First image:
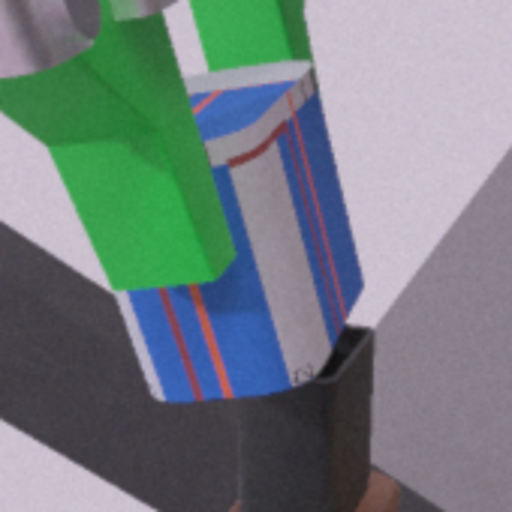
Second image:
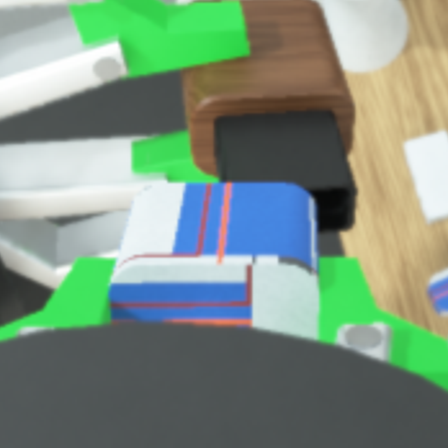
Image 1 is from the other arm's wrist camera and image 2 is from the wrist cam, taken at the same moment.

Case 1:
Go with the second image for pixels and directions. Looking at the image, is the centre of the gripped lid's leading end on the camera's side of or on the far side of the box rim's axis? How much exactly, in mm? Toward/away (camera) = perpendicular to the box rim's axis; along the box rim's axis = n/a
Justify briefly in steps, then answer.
The second image: leading end at (225, 230), box rim at (292, 213)
The first image: leading end at (264, 335), box rim at (310, 348)
Let g be the gap along the axis, d the offset away from the second image's camera, and s the offset to the right in the second image
s ≈ -10.7 mm
In the second image it looks 0.3 mm out along the axis: 0.69 g + 0.73 d + 0.03 s = 0.3
In the first image it looks 1.1 mm out along the axis: 0.95 g - 0.04 d + 0.31 s = 1.1
Solving: g = 4.5 mm, d = -3.4 mm
=> Camera's side, 3.4 mm
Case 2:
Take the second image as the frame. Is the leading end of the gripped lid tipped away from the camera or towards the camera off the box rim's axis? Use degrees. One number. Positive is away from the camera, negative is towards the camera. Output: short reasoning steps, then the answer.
If it were straight, the gripped lid would be seen about 44° from end-on
It's seen about 31° from end-on
Its rear end leans 44 - 31 = 13° towards the camera, so its leading end points away from the camera
=> 13
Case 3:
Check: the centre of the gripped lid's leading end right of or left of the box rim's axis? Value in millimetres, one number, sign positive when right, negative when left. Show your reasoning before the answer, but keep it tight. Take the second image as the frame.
Leading end at (225, 230), box rim at (292, 213)
Gap along the axis ≈ 4.5 mm
Pushed straight on, it lands at (222, 211)
Its miss has a component of 68.0 px left
Scale that way ≈ 6.33 px/mm
Offset = 68.0 / 6.33 = 10.7 mm
=> -10.7
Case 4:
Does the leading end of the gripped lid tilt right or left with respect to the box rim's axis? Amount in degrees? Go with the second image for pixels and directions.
Right, 7°
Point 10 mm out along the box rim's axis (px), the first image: (311, 259)
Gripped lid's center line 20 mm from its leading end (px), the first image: (206, 138)
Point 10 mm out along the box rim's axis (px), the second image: (302, 256)
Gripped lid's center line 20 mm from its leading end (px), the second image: (217, 304)
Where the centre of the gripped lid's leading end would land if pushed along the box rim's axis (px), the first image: (265, 378)
